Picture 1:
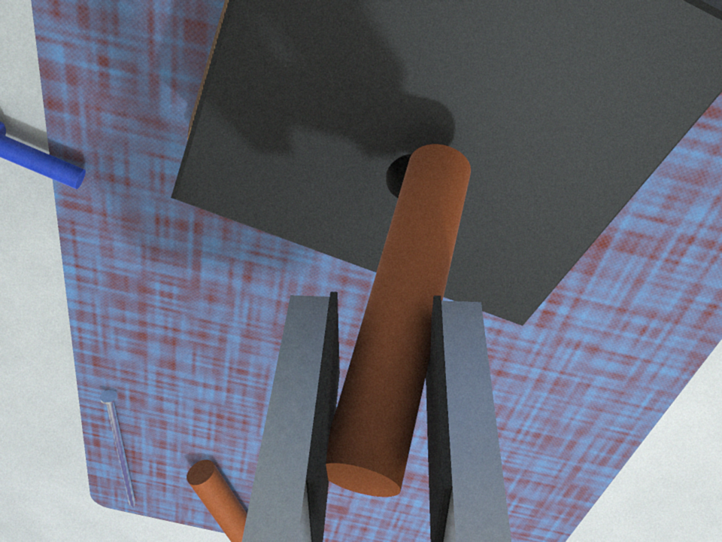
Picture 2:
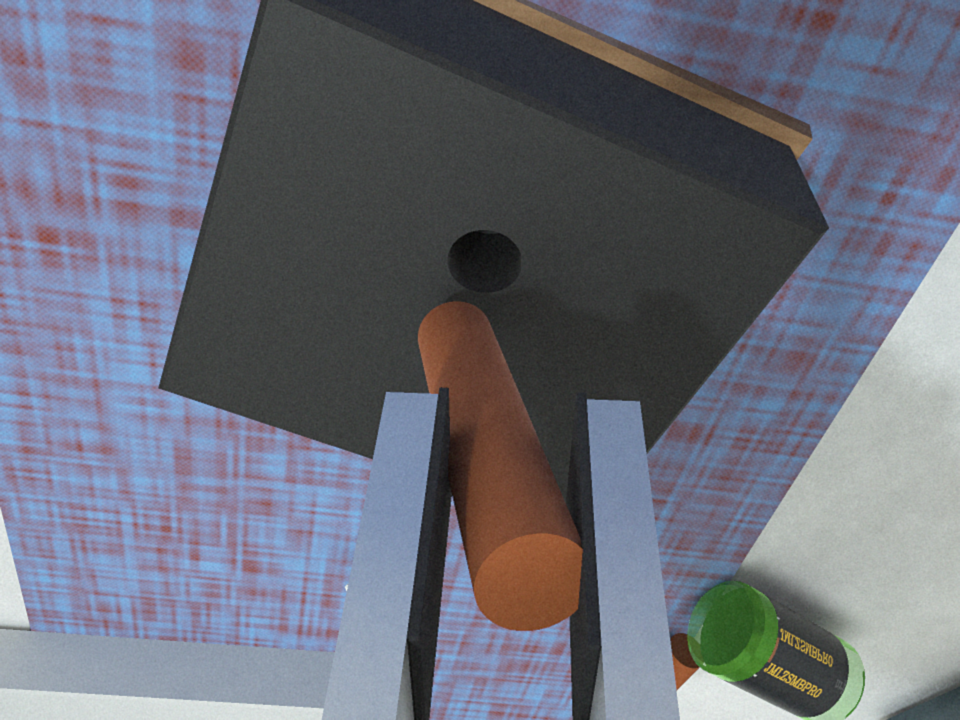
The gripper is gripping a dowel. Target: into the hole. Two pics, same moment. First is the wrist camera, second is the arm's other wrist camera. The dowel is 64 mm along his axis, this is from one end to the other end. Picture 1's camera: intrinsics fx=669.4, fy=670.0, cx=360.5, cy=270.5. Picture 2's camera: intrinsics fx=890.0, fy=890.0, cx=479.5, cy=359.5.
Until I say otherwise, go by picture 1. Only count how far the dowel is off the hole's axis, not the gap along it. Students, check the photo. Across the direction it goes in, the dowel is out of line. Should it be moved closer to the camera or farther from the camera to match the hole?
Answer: Farther

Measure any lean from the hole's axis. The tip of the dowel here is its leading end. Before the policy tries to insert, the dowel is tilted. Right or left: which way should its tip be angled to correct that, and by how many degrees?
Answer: Left, 13 degrees

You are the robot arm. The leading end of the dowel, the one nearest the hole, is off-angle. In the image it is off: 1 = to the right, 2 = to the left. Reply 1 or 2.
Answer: 1

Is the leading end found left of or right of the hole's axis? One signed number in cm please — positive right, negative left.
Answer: 0.53

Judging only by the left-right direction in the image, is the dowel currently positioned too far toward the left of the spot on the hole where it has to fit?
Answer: No

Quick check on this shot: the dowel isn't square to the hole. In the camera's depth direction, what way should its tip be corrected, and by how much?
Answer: Away from the camera, 14°

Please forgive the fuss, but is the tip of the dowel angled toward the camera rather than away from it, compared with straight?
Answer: Yes

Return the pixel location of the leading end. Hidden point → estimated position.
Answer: (439, 167)

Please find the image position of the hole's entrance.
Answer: (414, 178)

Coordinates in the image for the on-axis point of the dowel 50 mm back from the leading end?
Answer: (381, 393)

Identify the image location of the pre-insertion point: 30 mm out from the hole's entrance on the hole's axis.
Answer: (415, 267)

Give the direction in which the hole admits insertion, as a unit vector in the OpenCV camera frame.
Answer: [0.05, -0.65, 0.76]

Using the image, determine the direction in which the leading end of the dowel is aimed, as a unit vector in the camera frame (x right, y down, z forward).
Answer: [0.25, -0.80, 0.55]

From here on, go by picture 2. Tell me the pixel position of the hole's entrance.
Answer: (484, 262)

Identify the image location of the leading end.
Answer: (454, 336)

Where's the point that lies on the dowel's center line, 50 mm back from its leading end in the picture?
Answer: (508, 505)

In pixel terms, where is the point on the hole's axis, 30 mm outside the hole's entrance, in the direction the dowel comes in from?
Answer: (474, 378)

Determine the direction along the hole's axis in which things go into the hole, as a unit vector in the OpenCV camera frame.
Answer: [0.05, -0.64, 0.77]

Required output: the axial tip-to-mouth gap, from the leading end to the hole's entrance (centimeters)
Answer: 0.93 cm

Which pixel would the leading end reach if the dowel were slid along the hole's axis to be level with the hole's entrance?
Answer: (458, 303)

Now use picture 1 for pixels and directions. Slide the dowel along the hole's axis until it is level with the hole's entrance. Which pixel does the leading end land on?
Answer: (438, 143)

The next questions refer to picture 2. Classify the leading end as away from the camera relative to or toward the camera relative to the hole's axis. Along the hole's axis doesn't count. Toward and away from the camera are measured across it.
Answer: away

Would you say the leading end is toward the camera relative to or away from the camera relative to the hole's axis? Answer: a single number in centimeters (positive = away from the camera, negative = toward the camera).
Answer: 0.91
